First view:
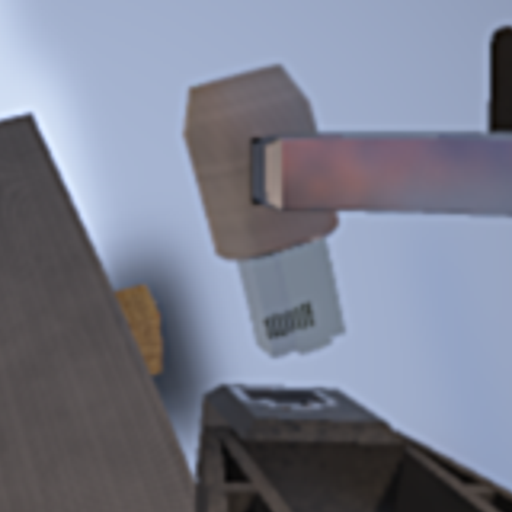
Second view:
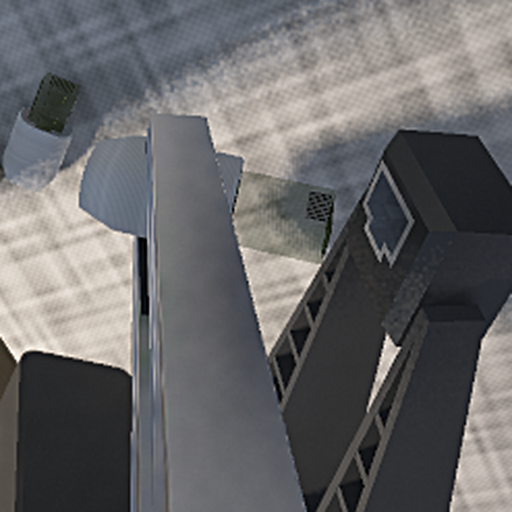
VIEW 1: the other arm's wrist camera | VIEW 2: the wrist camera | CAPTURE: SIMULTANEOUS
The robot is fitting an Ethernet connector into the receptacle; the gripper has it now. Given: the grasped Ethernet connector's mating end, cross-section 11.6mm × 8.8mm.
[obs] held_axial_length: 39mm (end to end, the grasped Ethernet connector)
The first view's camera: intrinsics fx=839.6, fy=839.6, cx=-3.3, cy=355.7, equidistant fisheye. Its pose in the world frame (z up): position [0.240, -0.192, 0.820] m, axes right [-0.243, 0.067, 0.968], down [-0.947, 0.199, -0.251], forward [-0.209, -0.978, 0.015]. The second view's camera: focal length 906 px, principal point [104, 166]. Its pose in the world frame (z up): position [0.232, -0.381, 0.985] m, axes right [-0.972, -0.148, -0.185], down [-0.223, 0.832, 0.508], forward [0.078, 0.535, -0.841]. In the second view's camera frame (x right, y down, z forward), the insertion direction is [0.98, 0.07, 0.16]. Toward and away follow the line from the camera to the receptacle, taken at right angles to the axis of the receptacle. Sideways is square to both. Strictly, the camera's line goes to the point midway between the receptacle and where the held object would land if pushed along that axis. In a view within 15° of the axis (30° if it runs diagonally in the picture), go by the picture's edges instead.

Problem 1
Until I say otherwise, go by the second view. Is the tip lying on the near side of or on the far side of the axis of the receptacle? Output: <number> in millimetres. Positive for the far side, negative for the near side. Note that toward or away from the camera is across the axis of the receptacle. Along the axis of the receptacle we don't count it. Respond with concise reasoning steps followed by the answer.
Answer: The second view: tip at [328, 226], receptacle at [387, 212]
The first view: tip at [301, 341], receptacle at [283, 395]
Let g be the gap along the axis, d the offset away from the second view's camera, and s the offset downward in the second view
s ≈ 2.9 mm
In the second view it looks 8.5 mm out along the axis: 0.89 g + 0.45 d = 8.5
In the first view it looks 8.1 mm out along the axis: 0.98 g - 0.19 d - 0.11 s = 8.1
Solving: g = 8.9 mm, d = 1.4 mm
=> 1.4

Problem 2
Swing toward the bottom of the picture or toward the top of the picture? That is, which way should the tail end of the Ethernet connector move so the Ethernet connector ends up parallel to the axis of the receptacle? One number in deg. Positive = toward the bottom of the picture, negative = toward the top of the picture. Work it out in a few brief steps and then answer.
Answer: Tip at [328, 226]
30 mm back along its center line: [142, 185]
If it were straight, that would be at [140, 214]
The difference has a component of 29.9 px toward the top of the picture
At about 6.39 px/mm, that's 29.9 / 6.39 = 4.7 mm
Its tail end leans asin(4.7 / 30) = 9° that way, so its tip points toward the bottom of the picture
=> 9

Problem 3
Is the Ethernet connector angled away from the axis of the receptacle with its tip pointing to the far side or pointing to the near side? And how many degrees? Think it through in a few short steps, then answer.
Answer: If it were straight, the Ethernet connector would be seen about 67° from end-on
It's seen about 85° from end-on
Its tail end leans 85 - 67 = 18° to the far side, so its tip points to the near side
=> 18° to the near side

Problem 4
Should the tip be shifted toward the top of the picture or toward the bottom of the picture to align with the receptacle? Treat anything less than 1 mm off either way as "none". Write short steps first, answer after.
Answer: Tip at [328, 226], receptacle at [387, 212]
Gap along the axis ≈ 8.9 mm
Pushed straight in, it lands at [382, 230]
Its miss has a component of 18.1 px toward the bottom of the picture
Scale that way ≈ 6.36 px/mm
Offset = 18.1 / 6.36 = 2.8 mm
=> Up

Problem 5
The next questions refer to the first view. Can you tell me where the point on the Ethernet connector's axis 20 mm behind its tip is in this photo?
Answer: [270, 207]

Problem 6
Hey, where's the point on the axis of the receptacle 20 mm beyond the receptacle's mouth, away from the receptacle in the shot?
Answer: [296, 261]

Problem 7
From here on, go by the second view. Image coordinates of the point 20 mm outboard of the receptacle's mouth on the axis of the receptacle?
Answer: [264, 204]

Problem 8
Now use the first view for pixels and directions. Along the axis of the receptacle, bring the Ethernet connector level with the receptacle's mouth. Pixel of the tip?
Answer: [294, 401]
